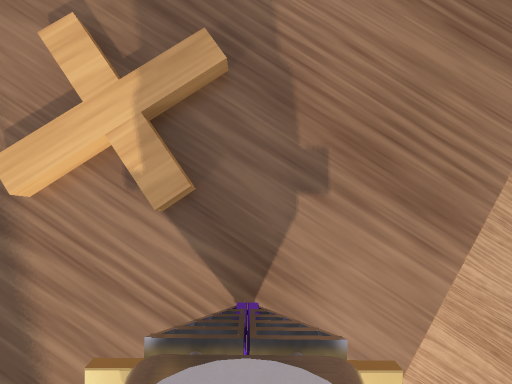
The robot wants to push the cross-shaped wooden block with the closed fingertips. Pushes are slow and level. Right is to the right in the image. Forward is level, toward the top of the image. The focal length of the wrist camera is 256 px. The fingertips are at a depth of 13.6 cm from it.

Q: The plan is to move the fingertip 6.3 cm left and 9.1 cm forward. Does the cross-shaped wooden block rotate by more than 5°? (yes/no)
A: no
